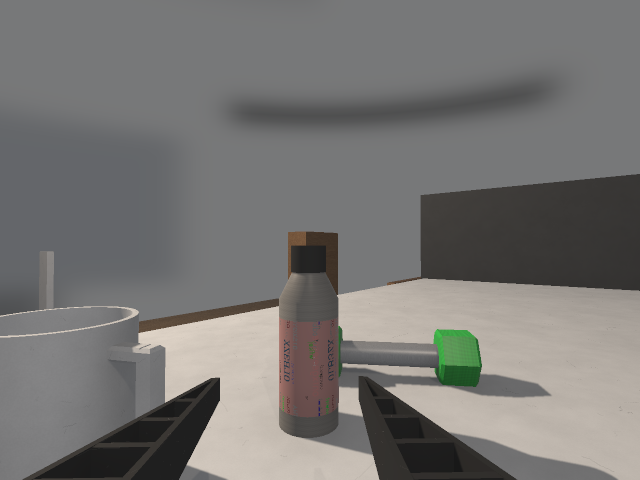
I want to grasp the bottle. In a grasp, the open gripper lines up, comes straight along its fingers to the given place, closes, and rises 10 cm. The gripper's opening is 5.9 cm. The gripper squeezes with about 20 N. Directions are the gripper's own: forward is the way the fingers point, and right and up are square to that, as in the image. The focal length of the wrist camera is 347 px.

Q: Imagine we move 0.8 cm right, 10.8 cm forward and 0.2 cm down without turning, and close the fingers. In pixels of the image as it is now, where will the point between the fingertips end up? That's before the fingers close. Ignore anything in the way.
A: [310, 330]

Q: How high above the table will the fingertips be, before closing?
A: 7.7 cm

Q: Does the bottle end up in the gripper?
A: No

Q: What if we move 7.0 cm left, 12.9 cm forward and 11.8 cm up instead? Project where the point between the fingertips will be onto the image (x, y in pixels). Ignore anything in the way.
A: [212, 175]

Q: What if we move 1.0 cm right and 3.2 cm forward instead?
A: [312, 363]

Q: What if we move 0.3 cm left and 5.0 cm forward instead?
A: [290, 352]

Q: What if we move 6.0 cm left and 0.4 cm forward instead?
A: [152, 386]
